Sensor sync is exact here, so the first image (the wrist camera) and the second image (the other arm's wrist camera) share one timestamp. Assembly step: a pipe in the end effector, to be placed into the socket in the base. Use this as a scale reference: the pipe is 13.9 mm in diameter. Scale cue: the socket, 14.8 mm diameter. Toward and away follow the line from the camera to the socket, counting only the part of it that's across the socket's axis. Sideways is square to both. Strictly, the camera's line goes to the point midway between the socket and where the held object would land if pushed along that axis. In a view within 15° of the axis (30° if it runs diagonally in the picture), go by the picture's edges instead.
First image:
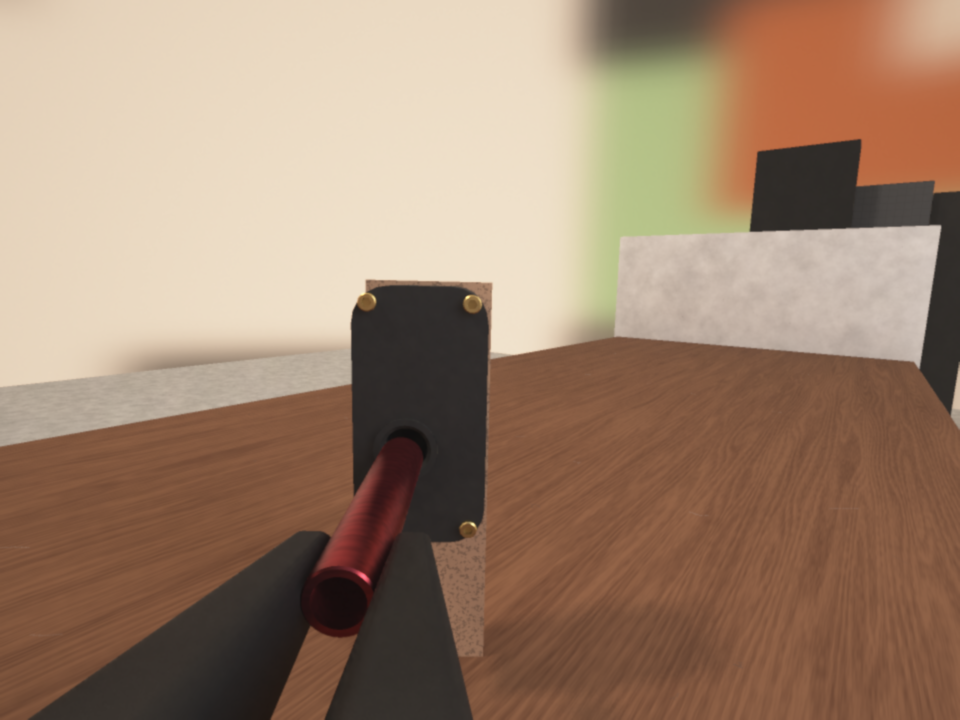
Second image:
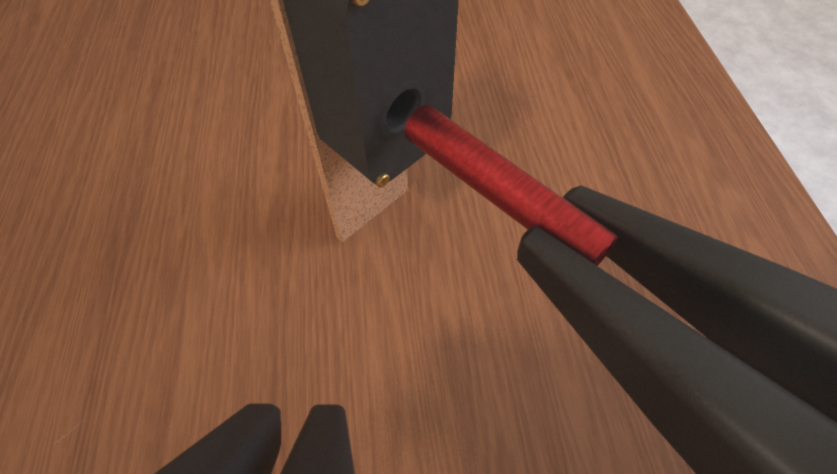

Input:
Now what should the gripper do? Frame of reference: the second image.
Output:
It's lined up and straight, so slide it straight in.

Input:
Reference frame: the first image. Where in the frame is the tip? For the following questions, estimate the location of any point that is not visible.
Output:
[401, 458]

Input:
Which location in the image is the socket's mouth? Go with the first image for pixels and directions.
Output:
[405, 450]

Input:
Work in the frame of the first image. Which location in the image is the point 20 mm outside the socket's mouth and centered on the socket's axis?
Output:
[395, 472]

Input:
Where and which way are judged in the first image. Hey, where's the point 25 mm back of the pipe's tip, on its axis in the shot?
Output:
[387, 489]

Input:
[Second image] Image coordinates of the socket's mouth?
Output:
[403, 111]

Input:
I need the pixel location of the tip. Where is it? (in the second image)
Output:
[418, 122]

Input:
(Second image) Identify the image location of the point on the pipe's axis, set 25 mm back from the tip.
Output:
[473, 162]

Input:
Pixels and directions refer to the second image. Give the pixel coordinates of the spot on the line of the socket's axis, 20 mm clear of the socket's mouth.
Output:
[445, 141]

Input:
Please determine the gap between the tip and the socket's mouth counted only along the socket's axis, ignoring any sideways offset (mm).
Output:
8

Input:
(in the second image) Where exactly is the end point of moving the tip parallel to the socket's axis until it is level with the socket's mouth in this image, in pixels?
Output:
[403, 111]

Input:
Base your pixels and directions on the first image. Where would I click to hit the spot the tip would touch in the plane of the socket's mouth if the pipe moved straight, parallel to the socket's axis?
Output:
[404, 450]
